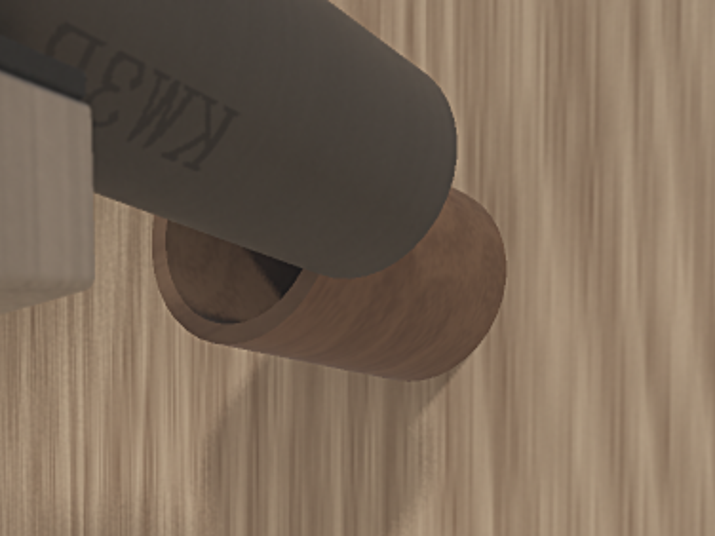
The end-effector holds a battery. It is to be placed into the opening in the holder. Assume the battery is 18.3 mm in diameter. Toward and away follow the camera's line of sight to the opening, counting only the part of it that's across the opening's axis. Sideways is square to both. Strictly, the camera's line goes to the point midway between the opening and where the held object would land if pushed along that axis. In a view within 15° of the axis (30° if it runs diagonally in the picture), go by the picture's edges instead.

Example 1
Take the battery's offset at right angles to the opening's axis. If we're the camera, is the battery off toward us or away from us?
toward us

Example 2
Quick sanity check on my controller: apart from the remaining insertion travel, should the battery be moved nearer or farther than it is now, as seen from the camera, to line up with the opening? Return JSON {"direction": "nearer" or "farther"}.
{"direction": "farther"}

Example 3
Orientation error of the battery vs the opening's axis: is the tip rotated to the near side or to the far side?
far side

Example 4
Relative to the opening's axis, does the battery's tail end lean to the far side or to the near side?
near side

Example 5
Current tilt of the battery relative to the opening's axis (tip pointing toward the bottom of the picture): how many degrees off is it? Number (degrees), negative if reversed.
1

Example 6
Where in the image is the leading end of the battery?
(361, 172)

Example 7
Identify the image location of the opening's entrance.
(237, 223)

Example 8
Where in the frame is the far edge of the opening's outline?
(173, 195)

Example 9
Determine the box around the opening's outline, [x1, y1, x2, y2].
[166, 121, 318, 324]

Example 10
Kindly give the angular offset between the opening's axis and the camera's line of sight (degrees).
42°

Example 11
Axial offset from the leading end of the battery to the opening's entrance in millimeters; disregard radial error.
2 mm

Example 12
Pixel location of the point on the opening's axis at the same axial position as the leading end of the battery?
(226, 220)

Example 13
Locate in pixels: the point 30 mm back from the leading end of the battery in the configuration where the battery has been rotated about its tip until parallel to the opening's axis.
(110, 55)

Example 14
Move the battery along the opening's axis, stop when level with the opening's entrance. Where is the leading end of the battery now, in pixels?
(371, 177)
